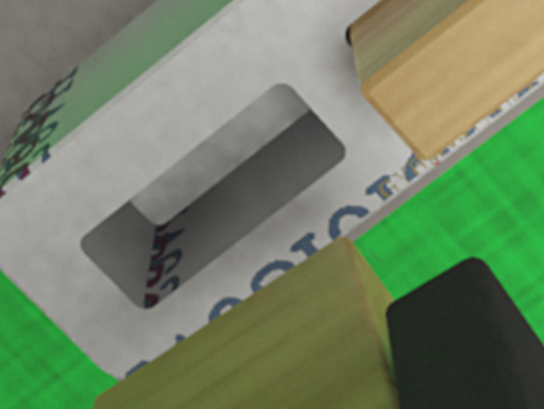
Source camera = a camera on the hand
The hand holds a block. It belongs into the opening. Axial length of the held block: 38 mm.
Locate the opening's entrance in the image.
(212, 198)
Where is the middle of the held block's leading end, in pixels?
(247, 353)
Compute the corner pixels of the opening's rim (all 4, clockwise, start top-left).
(74, 243), (283, 77), (352, 153), (144, 314)
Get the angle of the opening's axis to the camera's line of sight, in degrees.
26.4
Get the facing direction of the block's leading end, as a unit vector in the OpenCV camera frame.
[-0.09, -0.22, 0.97]
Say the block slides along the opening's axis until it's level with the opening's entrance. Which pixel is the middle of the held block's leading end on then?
(249, 239)
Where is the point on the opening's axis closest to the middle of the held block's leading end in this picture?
(203, 307)
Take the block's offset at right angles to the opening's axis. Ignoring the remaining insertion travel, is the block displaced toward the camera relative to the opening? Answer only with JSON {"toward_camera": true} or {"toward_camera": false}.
{"toward_camera": false}
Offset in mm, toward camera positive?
-5 mm
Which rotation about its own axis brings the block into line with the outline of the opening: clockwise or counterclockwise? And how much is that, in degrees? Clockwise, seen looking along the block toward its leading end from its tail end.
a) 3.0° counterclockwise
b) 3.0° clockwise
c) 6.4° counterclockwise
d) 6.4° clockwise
c
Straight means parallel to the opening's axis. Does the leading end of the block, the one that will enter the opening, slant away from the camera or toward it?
away
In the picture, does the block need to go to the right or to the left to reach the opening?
It needs to go to the left.
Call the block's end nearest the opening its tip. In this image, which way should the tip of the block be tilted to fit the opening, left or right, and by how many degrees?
Right, 4.1 degrees
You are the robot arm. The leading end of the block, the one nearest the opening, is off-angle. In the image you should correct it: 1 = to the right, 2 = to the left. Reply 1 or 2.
1
